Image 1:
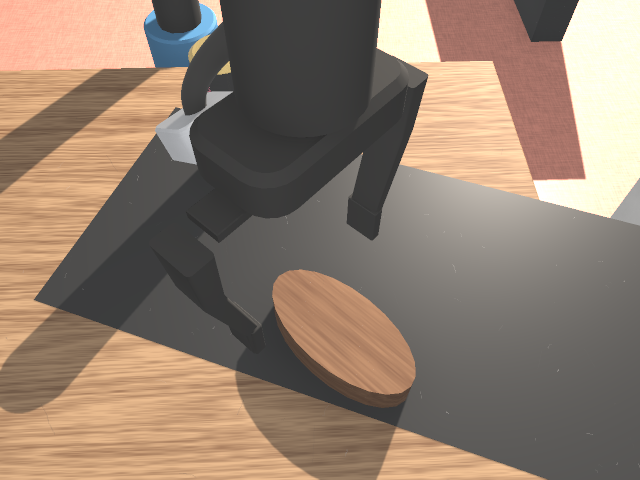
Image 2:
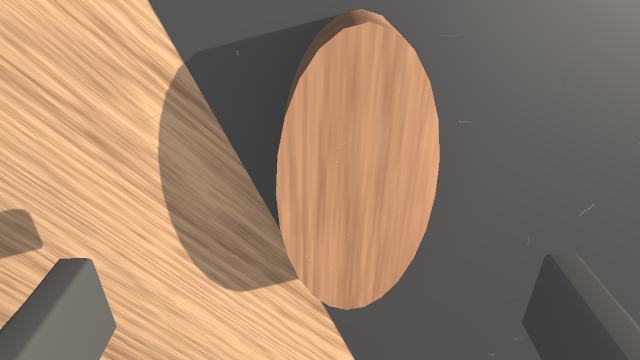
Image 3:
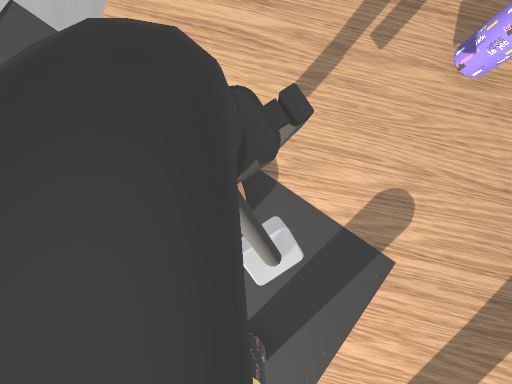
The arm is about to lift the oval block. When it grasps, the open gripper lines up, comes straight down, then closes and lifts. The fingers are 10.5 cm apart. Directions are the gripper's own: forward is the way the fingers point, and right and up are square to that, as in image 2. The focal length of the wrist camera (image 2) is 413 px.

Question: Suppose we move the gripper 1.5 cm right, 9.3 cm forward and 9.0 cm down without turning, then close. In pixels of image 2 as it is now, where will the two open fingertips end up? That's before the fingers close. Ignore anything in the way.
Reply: [251, 286] and [441, 285]

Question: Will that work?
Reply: No.

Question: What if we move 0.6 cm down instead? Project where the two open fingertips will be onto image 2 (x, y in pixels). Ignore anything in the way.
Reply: [113, 310] and [527, 306]

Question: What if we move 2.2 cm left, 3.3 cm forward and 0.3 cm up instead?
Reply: [78, 208] and [414, 206]
